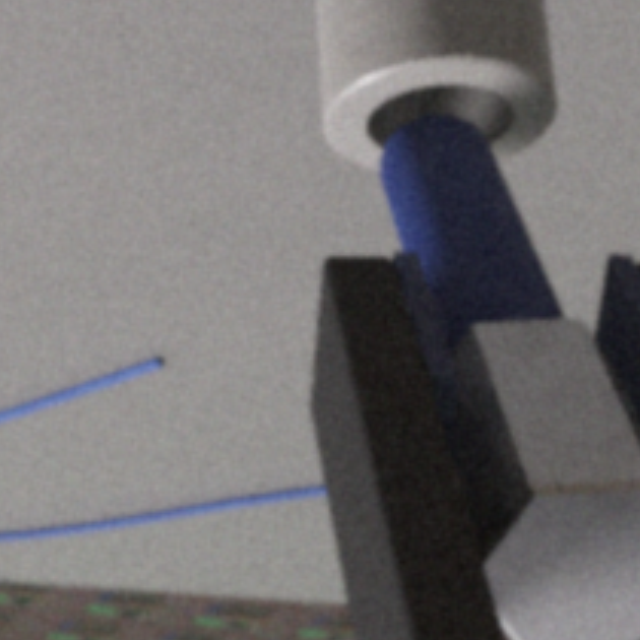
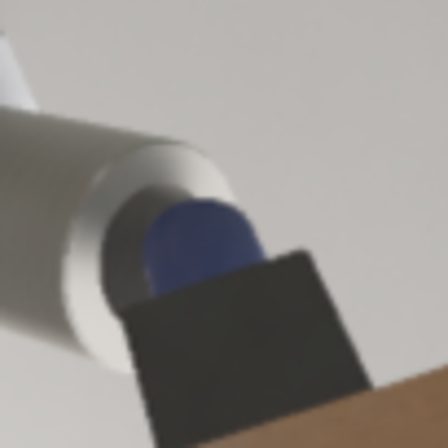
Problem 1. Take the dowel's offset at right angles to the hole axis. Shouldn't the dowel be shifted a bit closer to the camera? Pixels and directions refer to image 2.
Yes
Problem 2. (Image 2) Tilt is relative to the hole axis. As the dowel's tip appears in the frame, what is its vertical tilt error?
Tip tilted up
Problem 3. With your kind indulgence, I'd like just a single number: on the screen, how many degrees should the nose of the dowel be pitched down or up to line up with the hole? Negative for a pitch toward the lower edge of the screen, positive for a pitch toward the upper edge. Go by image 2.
-23°
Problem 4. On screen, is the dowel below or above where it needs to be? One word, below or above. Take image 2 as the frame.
above
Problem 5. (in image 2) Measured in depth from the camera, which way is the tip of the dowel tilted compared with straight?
Away from the camera
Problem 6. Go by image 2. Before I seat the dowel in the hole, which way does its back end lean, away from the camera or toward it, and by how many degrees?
Toward the camera, by 27 degrees.
